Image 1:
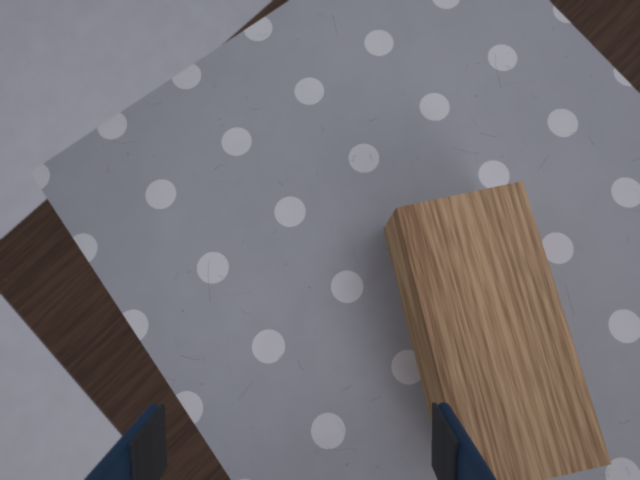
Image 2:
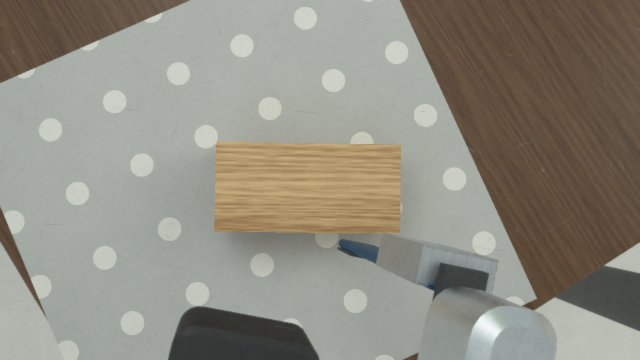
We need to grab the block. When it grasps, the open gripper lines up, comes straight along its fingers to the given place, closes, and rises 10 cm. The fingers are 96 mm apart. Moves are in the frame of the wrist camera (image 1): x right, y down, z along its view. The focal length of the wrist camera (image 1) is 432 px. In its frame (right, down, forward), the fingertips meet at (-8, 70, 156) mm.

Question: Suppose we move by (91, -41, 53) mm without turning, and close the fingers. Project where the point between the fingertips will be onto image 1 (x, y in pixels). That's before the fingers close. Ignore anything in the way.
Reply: (491, 301)

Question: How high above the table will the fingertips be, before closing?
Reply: 10 mm

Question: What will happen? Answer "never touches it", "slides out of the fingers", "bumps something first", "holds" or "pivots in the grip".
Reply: holds
